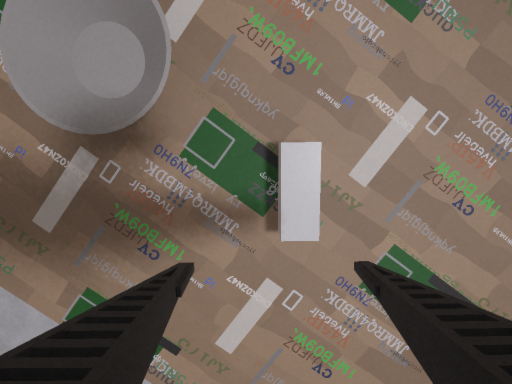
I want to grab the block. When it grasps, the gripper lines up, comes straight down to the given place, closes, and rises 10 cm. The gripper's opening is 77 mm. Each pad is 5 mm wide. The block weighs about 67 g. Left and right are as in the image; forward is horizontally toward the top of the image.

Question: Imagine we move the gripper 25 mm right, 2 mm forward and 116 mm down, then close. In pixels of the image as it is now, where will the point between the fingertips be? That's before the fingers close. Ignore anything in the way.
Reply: (295, 211)

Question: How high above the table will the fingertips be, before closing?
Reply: 11 mm

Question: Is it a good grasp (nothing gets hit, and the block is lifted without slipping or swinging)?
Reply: Yes.

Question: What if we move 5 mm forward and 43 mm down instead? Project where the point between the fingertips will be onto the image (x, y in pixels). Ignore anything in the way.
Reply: (270, 230)

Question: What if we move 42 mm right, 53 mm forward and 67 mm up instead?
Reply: (465, 164)
